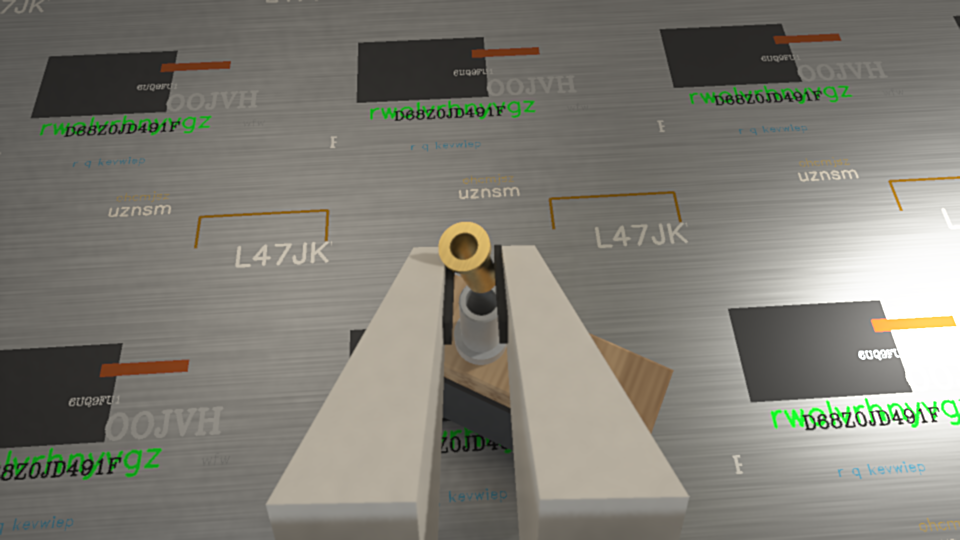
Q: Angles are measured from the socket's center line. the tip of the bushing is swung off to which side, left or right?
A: right
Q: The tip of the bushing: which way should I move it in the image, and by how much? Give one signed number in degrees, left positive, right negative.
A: 10°
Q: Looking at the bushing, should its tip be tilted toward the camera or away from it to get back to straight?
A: toward
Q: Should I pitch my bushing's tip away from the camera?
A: No.
